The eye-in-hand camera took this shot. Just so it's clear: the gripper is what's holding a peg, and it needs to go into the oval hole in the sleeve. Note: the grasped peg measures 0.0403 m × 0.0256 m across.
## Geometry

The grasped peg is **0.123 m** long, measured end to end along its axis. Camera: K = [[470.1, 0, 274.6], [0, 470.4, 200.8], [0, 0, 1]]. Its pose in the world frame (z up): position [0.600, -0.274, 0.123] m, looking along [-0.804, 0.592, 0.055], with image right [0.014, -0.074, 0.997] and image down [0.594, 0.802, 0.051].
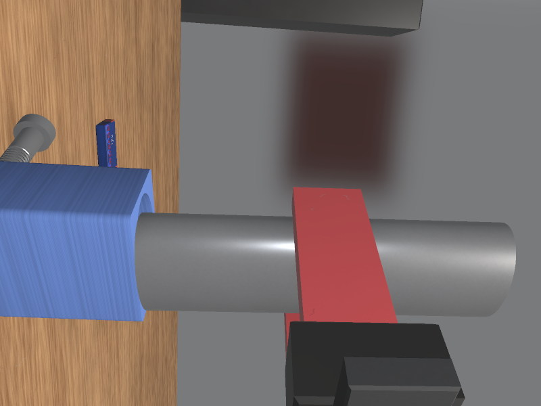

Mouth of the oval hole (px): [146, 245]
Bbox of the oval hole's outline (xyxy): [136, 193, 154, 294]
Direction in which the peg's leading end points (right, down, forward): [-1.00, -0.03, -0.04]
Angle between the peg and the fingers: 90 degrees
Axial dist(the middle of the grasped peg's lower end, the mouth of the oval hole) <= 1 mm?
Yes
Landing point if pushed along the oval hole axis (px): [143, 262]
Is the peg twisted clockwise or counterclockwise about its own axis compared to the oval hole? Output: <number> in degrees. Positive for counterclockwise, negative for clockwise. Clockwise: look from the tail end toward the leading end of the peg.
3
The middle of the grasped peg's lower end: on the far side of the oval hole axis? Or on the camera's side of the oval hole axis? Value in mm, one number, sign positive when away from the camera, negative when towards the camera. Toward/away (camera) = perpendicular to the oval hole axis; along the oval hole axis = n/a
-2.8
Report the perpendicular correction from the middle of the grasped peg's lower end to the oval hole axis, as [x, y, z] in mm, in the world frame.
[-6.3, -2.5, 0.0]
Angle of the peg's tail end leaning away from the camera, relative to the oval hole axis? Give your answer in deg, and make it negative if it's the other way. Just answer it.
-1
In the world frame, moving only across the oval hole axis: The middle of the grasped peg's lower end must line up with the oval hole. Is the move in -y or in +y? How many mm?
-y, 2.5 mm
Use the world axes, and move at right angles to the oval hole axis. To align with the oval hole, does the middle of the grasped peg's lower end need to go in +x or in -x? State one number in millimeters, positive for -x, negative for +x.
6.3
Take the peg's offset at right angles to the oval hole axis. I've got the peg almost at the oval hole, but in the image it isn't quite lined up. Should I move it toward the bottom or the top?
top
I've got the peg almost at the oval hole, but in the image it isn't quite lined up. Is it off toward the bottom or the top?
bottom
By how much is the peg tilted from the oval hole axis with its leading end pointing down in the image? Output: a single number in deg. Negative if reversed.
1
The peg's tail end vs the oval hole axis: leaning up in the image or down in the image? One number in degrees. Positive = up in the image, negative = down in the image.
1
